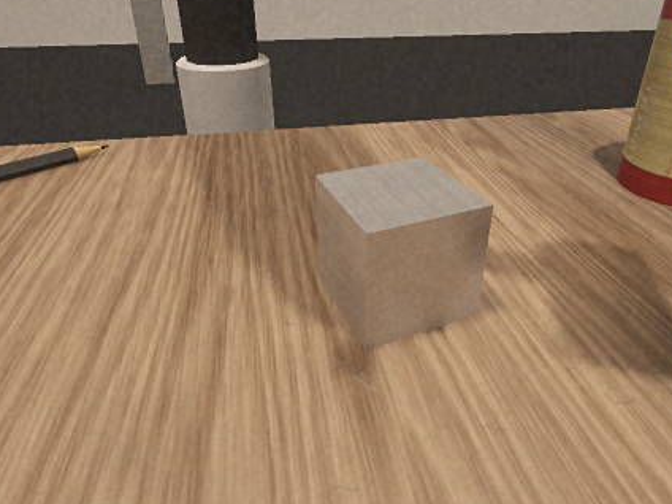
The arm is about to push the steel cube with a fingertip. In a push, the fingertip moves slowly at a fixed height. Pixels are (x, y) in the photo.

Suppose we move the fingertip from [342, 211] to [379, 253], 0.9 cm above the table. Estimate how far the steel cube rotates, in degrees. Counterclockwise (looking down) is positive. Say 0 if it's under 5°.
0
